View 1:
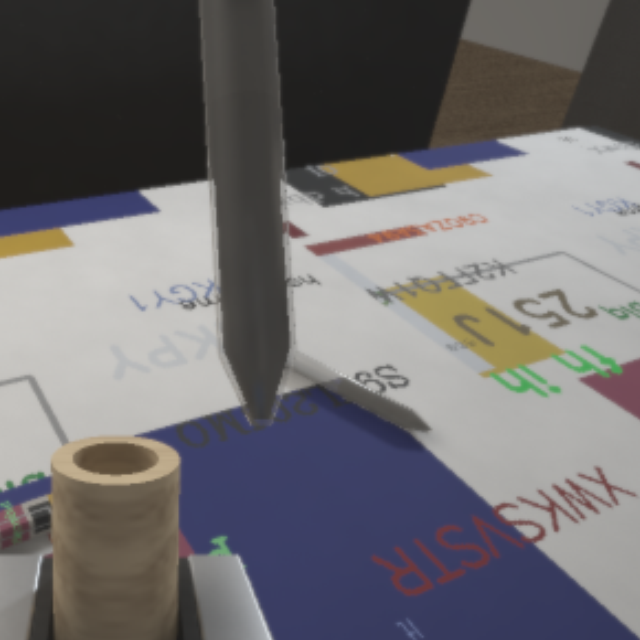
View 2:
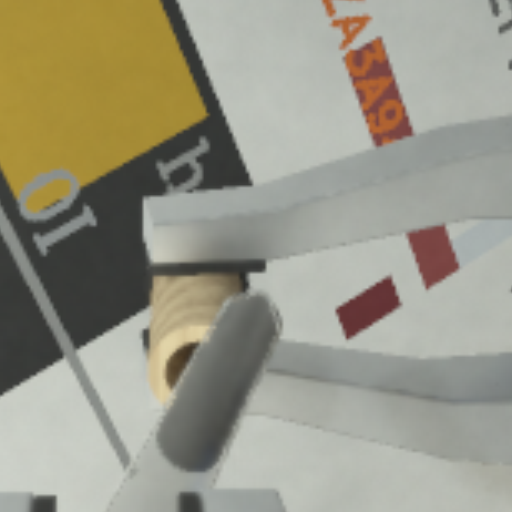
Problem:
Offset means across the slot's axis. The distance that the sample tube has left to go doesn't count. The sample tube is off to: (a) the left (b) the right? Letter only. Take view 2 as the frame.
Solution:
b
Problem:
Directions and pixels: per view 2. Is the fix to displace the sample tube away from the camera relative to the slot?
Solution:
Yes
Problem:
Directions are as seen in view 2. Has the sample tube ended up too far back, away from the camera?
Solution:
No
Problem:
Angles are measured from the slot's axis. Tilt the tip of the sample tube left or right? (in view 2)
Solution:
Left
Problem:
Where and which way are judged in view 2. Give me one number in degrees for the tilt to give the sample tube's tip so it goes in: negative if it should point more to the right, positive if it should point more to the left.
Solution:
+16.9°
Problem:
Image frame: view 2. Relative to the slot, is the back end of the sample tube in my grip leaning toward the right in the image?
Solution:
No
